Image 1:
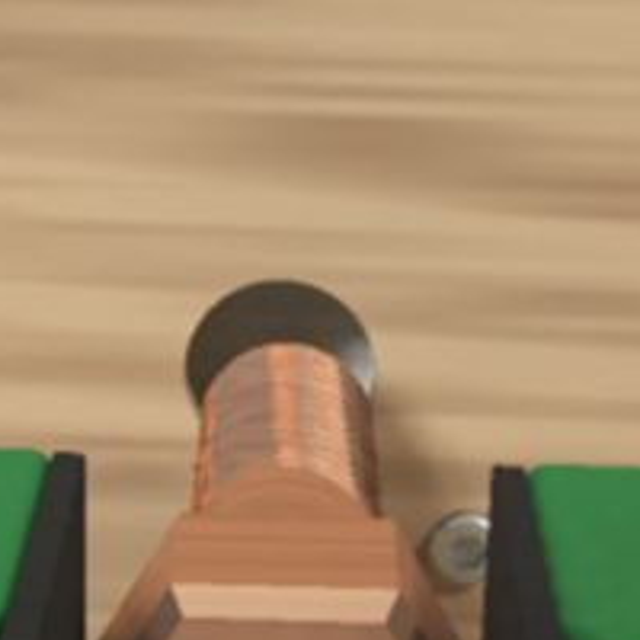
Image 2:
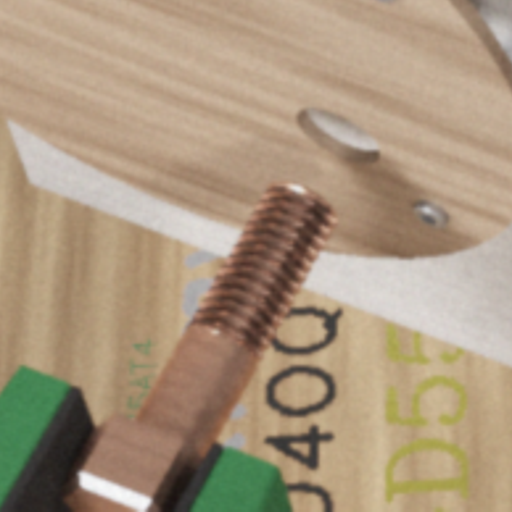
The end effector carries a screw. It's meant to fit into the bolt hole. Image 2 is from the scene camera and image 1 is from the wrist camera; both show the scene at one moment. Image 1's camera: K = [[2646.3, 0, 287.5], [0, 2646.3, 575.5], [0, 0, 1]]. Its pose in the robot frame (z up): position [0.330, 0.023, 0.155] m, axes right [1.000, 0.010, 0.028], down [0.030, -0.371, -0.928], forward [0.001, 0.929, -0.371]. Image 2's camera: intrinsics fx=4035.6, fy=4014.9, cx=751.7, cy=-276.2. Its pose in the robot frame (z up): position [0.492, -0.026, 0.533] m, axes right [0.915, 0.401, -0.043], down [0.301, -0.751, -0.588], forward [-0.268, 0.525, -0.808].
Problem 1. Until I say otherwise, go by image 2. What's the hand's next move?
It's lined up and straight, so guide it straight in.
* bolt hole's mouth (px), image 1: (279, 372)
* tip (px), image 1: (285, 424)
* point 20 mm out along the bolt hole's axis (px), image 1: (274, 486)
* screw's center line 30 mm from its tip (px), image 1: (282, 628)
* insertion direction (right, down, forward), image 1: [0.01, -0.37, 0.93]
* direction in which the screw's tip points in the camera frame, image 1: [0.00, -0.36, 0.93]
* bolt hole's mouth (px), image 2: (338, 136)
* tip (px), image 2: (303, 203)
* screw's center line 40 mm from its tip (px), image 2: (145, 482)
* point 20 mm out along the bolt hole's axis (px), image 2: (262, 270)
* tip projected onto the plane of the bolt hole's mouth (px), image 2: (341, 136)
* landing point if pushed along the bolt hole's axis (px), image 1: (287, 371)
